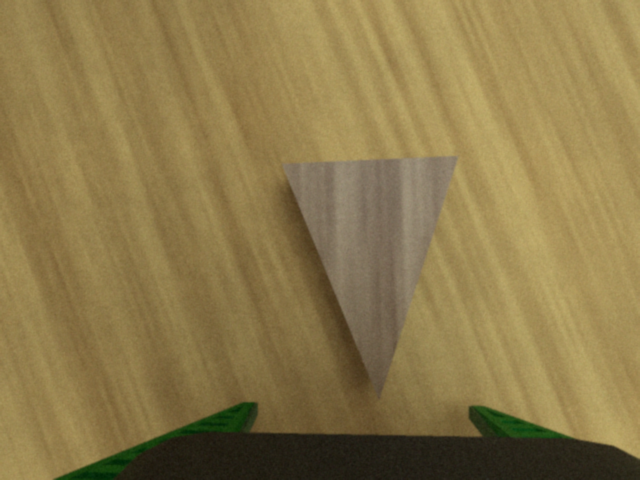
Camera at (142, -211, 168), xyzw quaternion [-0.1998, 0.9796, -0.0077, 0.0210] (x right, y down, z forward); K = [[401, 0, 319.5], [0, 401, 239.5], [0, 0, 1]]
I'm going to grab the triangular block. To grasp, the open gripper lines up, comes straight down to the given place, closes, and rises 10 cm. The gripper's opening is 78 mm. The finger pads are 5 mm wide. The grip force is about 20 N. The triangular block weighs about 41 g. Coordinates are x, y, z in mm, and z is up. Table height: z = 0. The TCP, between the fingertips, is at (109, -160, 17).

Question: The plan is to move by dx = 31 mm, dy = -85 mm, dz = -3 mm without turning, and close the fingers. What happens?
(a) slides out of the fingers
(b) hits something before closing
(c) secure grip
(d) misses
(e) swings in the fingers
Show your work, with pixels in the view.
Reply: Open fingertips: (272, 170) and (475, 168)
Their height above the table: 14 mm
Way in: clear.
The fingers overlap it by 12 mm from their tips.
Width at the pads: 62 mm
Once gripped, the pads press on it head-on.
Weight: about 41 g
Center of mass: (369, 239), 28 mm horizontally from the middle of where it's gripped
The pads can hold that.
Answer: c
